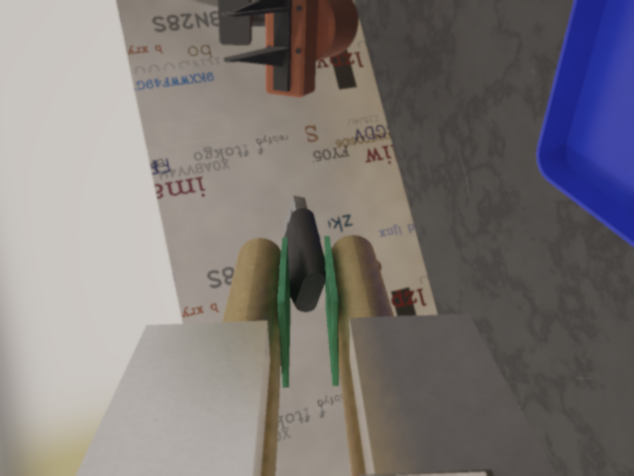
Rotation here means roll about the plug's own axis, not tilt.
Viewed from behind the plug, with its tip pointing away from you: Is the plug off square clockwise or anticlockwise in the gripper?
clockwise

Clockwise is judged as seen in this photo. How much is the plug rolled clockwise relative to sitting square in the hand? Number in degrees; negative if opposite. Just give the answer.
18
